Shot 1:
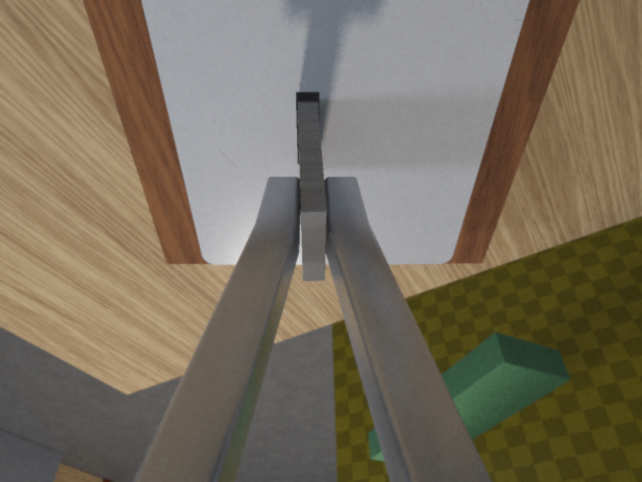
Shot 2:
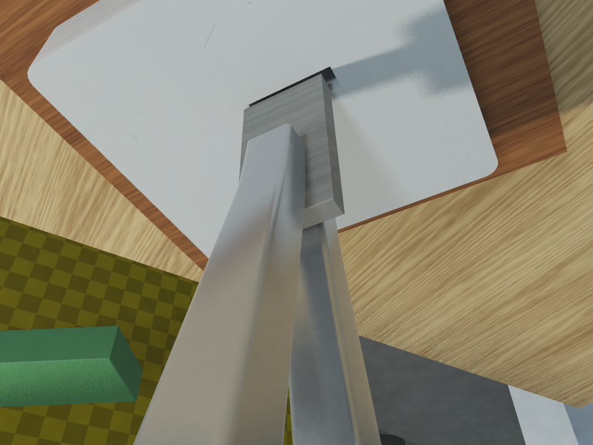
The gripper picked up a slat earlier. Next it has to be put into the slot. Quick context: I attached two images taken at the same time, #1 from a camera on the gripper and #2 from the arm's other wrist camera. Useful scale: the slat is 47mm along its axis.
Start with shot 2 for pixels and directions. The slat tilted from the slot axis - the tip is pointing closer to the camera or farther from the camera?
closer
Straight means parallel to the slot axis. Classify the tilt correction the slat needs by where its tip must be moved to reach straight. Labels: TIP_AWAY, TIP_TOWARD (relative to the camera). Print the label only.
TIP_AWAY
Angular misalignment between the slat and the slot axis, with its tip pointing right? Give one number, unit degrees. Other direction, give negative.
-1
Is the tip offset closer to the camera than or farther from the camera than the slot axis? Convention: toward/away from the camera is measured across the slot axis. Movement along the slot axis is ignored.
farther
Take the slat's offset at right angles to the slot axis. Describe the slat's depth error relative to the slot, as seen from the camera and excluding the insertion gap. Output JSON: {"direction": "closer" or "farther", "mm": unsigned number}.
{"direction": "farther", "mm": 1}
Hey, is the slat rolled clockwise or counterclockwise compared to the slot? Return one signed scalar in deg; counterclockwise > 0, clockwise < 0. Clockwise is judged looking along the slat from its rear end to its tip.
0
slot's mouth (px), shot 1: [307, 130]
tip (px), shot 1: [307, 137]
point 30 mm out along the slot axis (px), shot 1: [307, 194]
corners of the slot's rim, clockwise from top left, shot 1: [295, 91], [319, 91], [318, 164], [297, 164]
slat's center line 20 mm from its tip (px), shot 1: [310, 178]
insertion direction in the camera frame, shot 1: [-0.01, -0.72, 0.70]
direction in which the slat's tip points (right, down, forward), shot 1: [-0.05, -0.72, 0.70]
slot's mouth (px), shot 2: [293, 95]
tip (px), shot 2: [286, 99]
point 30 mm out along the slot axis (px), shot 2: [294, 164]
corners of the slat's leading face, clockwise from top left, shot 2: [243, 109], [321, 73], [330, 89], [254, 123]
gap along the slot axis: 0.000 m
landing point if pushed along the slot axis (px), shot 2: [286, 98]
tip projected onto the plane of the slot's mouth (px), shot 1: [307, 136]
